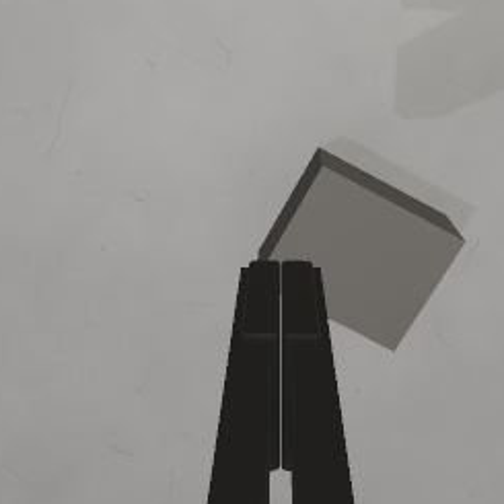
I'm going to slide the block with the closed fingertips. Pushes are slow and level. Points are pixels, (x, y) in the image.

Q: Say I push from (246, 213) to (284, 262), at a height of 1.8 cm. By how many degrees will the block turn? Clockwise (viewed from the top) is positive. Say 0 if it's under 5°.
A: -24
